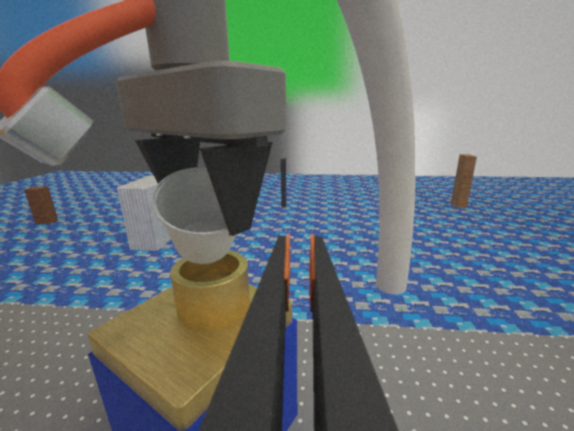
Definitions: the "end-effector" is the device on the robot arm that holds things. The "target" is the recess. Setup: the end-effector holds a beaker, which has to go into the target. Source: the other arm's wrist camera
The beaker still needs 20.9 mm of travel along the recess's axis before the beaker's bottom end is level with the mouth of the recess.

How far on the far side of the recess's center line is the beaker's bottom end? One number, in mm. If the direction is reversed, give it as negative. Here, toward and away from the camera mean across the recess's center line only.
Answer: 6

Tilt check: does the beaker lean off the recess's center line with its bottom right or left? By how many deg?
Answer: Left, 3.5 degrees

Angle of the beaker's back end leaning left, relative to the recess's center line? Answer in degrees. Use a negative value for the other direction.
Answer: -3.5

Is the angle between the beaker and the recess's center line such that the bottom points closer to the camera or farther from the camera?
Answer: Farther

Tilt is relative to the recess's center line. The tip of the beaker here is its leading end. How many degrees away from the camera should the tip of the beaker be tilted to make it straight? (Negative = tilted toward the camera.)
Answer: -28.7°

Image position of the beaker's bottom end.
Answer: (204, 241)

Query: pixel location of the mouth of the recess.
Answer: (209, 266)

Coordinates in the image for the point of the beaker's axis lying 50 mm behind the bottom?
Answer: (203, 198)

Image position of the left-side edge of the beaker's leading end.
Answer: (175, 244)

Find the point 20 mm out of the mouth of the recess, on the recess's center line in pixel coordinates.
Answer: (207, 244)

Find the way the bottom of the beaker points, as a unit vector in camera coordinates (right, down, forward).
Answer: [-0.20, 0.67, 0.71]

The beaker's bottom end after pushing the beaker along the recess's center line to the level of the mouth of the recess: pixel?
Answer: (206, 263)

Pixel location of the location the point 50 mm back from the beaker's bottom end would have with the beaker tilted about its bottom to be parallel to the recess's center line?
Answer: (197, 183)
